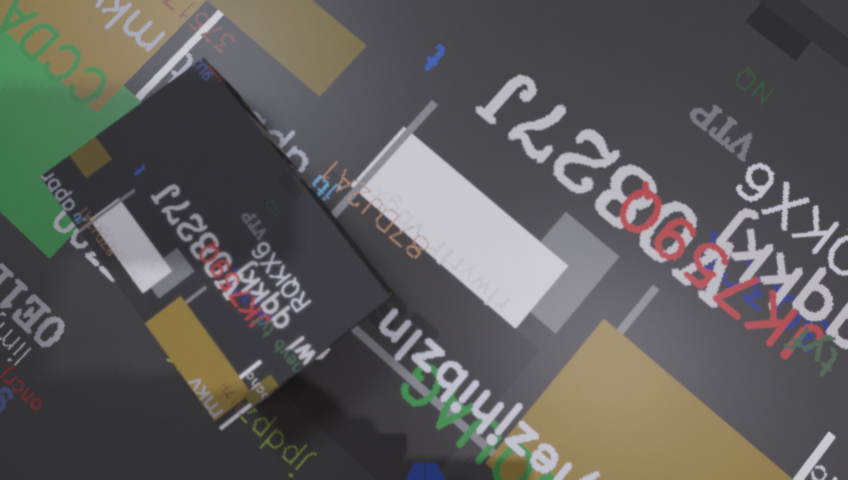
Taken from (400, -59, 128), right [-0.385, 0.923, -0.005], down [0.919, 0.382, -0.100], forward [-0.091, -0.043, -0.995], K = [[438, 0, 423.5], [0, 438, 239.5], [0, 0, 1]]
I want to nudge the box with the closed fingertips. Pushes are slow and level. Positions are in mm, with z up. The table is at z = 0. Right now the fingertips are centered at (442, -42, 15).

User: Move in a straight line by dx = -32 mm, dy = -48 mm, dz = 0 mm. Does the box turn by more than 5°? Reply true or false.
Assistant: true

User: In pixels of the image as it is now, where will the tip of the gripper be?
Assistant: (302, 275)
